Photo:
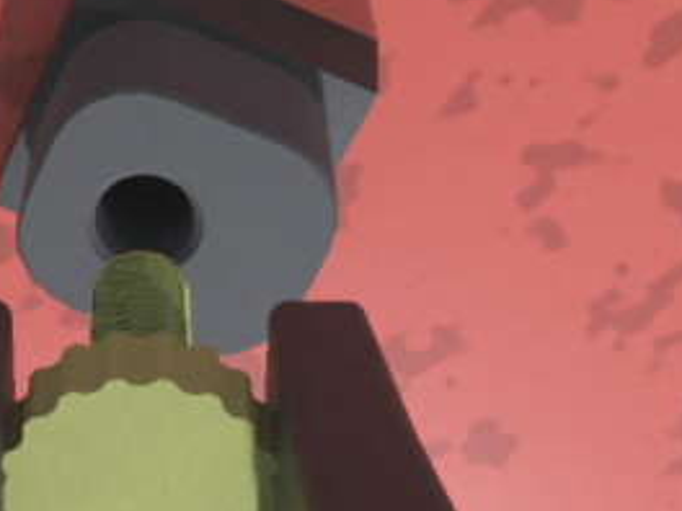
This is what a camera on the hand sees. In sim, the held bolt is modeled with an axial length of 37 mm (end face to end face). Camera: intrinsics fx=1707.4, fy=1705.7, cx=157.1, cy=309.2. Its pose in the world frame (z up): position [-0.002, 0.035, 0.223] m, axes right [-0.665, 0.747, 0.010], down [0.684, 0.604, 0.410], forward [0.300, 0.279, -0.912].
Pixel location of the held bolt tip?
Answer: [140, 291]

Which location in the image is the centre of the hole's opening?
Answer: [144, 223]

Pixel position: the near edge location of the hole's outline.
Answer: [148, 178]

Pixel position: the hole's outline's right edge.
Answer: [194, 228]

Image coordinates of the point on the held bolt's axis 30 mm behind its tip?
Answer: [139, 455]

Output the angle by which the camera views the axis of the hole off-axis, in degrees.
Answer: 27 degrees

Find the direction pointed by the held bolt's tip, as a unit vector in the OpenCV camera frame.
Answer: [0.00, -0.49, 0.87]

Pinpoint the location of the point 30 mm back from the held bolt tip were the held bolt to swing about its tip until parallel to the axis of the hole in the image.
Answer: [126, 459]

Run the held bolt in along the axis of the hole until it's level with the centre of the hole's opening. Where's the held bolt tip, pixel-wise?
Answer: [147, 207]

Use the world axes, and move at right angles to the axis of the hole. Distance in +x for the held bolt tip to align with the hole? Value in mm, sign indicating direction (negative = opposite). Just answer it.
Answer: 1.8

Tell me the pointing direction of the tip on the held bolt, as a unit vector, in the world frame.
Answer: [-0.07, -0.05, -1.00]

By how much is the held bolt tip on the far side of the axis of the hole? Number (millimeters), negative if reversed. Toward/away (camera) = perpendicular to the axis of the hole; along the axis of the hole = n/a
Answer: -2.1

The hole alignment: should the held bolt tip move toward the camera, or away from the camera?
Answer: Away

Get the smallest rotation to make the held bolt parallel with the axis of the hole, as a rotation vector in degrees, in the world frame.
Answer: [1, 2, 0]

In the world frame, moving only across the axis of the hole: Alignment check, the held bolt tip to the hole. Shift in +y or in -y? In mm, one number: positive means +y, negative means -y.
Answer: 1.1

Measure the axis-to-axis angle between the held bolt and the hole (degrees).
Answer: 2 degrees
